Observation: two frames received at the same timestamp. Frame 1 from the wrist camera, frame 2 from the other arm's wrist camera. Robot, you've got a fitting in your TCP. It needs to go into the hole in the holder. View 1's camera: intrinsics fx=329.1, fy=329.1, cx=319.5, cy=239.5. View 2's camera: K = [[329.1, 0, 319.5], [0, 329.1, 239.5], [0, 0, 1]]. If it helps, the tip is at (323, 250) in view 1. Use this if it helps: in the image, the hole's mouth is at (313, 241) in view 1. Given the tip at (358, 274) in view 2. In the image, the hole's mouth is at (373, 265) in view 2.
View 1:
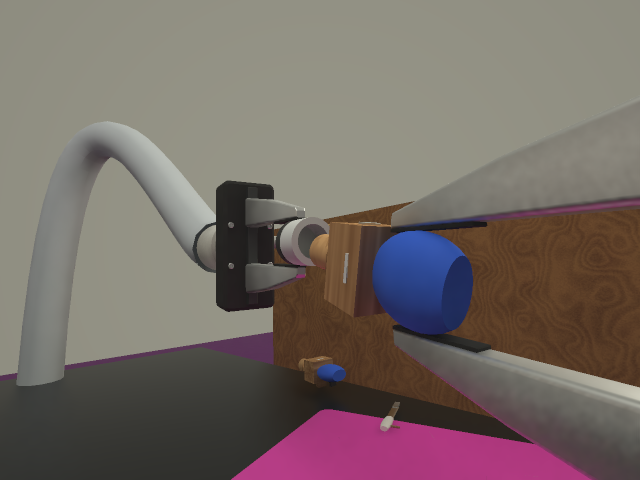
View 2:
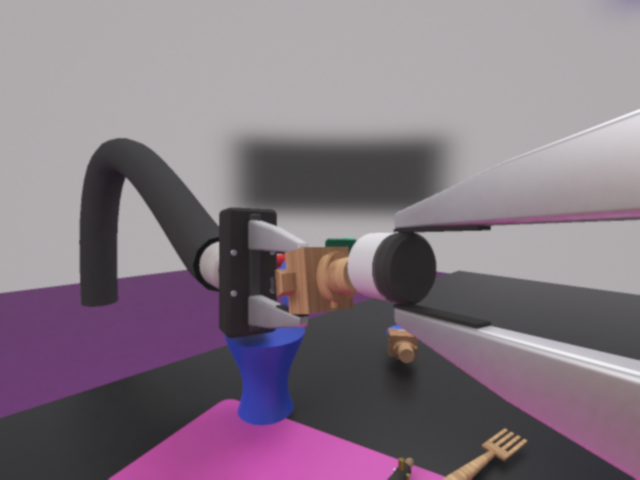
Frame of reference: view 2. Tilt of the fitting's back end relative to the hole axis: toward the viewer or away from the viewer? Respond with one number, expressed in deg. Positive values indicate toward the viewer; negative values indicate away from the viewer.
-2
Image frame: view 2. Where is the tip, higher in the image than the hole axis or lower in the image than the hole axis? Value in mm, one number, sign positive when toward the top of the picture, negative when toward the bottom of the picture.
-5.2
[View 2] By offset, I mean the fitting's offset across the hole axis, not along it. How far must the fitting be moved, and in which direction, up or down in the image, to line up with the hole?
5.2 mm up
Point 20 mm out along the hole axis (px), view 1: (332, 240)
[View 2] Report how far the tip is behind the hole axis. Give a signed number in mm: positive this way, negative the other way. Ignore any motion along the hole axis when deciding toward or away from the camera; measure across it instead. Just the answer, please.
1.3
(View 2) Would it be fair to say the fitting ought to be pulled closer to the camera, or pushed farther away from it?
pulled
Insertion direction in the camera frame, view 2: [0.50, 0.00, -0.87]
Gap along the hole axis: 11.7 mm
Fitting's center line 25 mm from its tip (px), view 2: (331, 278)
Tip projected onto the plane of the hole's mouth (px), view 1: (313, 250)
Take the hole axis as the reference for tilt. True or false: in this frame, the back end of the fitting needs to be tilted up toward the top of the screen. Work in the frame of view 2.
True
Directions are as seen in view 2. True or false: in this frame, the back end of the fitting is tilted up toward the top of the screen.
False
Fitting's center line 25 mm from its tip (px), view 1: (350, 259)
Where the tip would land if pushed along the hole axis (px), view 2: (374, 277)
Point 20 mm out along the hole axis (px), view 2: (347, 262)
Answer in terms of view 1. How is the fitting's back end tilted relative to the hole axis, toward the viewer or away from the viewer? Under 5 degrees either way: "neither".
neither
